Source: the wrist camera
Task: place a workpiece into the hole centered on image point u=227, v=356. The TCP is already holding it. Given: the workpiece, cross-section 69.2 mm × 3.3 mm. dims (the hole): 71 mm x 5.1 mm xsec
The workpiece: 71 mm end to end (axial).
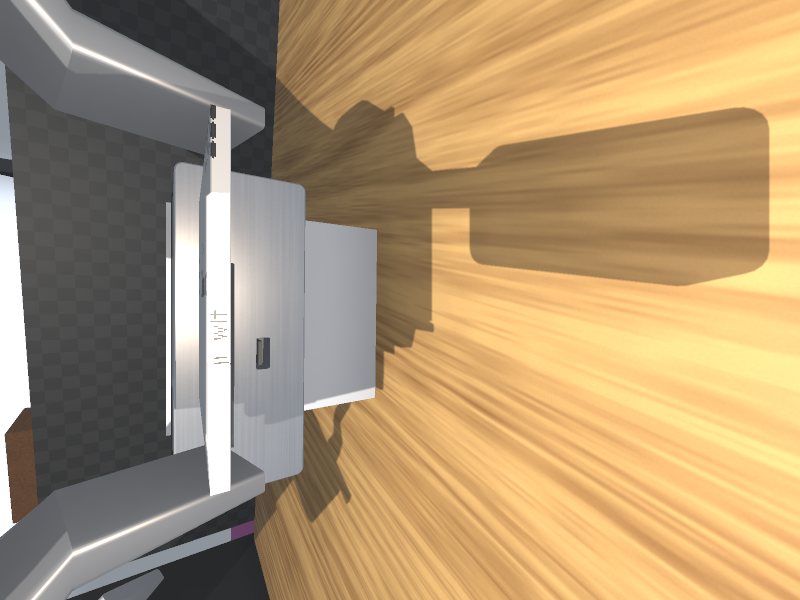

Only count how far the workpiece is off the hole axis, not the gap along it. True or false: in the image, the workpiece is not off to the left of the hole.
False
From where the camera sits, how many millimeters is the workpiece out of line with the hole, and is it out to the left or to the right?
7.5 mm, to the left
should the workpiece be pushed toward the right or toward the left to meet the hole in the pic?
toward the right
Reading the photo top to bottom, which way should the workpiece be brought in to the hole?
Toward the bottom
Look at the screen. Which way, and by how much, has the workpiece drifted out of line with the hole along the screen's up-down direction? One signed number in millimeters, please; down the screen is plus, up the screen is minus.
-21.7 mm
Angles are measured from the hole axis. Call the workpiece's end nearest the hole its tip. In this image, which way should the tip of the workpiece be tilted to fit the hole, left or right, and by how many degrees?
Left, 2 degrees
